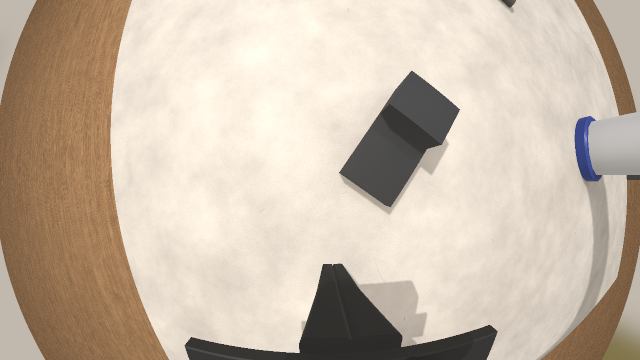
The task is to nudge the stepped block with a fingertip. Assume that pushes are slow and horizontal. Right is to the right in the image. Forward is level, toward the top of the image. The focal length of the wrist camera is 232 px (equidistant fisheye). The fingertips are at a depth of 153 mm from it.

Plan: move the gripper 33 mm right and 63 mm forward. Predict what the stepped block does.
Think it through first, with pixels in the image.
The push goes from (332, 269) to (381, 178).
In the image, it goes mostly up.
The center of mass is at (404, 131).
The push's line passes through the center of mass.
Pushing up, through the center of mass, slides it with almost no turn.
Answer: It slides along with almost no turn.

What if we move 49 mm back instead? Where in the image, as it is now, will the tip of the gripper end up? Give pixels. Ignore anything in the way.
(331, 325)

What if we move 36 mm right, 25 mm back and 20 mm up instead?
(388, 310)

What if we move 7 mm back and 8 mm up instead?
(333, 283)

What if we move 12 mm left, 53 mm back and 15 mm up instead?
(315, 341)
